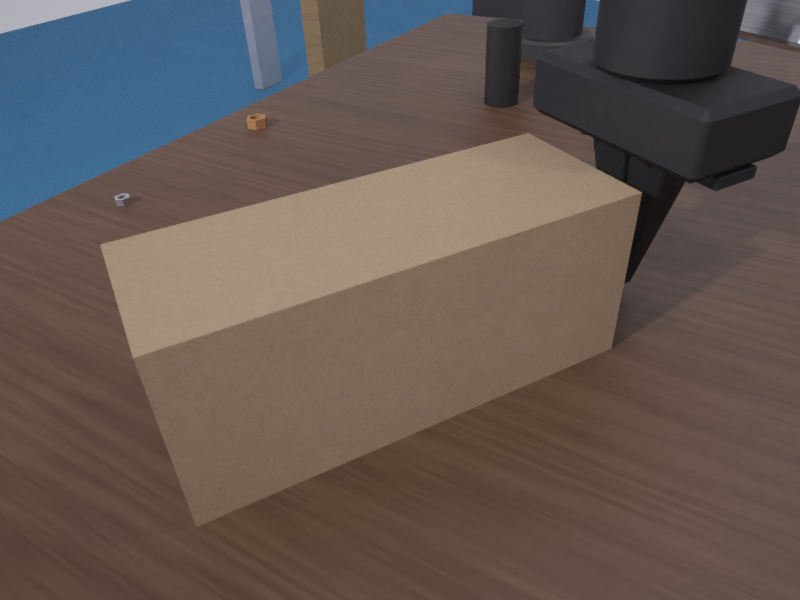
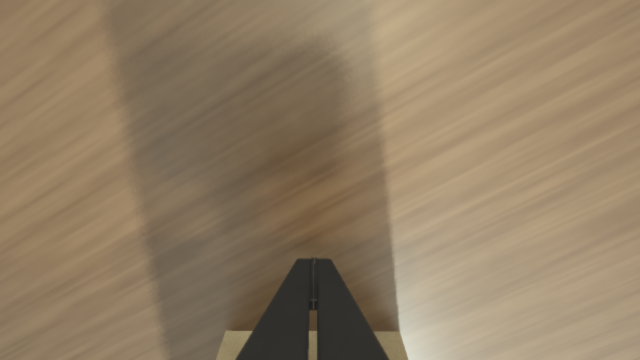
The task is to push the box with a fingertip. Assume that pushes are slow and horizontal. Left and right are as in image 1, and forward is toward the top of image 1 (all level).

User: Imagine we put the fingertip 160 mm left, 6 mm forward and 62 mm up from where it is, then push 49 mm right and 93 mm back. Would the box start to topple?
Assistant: No
